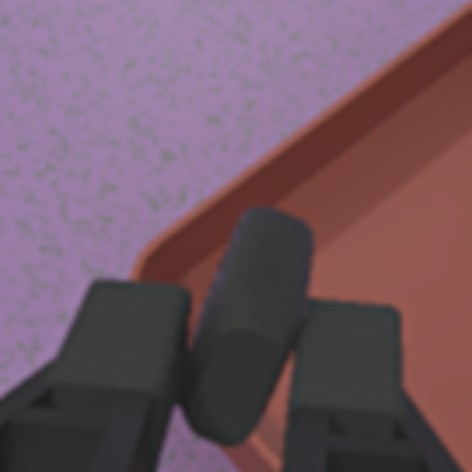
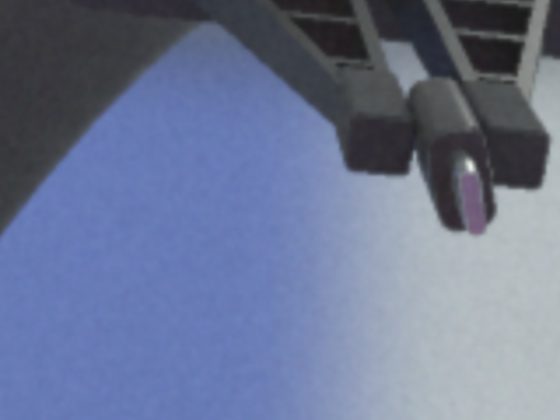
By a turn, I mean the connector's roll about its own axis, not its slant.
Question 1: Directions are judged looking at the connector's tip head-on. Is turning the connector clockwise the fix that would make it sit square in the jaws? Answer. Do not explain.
Yes
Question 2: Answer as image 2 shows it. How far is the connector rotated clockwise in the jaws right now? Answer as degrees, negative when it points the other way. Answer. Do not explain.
-17
